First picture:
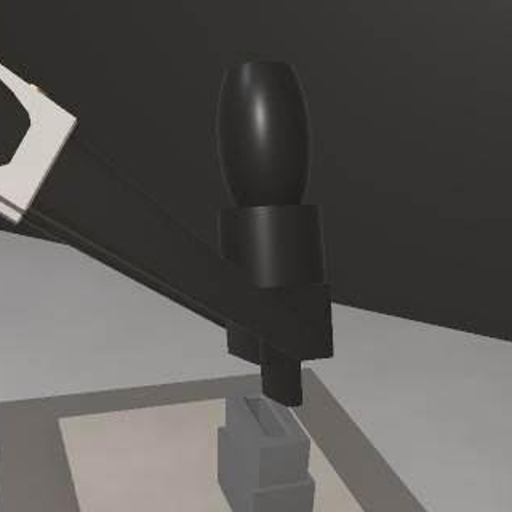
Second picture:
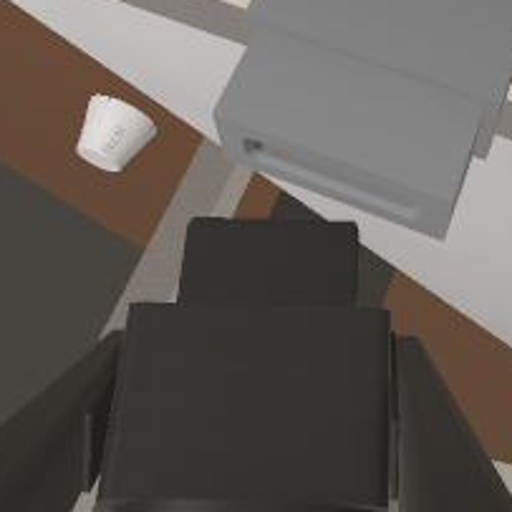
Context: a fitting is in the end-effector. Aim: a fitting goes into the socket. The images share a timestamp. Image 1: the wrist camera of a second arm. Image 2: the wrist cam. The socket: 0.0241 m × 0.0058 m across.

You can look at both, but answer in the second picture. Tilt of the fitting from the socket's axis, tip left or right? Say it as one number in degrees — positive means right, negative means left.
-19.2
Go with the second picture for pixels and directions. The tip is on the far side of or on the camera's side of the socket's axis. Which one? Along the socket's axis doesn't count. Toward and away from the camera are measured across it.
far side
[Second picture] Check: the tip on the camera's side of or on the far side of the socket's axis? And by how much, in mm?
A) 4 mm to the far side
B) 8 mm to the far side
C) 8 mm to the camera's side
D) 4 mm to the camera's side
A
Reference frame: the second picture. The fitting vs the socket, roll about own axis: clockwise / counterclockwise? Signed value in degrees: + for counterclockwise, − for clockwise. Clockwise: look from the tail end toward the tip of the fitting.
0.0
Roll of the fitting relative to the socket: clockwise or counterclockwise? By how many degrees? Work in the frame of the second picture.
0.0 deg
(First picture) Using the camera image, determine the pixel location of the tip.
[282, 400]
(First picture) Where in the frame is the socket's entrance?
[266, 414]
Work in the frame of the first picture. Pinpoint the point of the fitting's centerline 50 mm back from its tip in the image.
[269, 221]
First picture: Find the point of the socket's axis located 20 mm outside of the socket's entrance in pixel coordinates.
[269, 355]
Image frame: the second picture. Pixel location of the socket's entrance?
[330, 178]
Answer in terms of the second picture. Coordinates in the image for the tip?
[274, 224]
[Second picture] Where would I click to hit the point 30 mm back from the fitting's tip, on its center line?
[253, 479]
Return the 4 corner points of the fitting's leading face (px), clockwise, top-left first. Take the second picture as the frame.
[191, 216], [355, 220], [355, 232], [196, 228]
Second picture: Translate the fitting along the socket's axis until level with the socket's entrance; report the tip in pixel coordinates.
[297, 173]
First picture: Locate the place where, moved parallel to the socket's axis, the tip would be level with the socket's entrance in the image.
[280, 422]
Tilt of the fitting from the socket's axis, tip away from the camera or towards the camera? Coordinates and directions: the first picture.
towards
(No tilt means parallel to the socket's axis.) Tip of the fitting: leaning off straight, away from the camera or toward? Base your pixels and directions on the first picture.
Toward
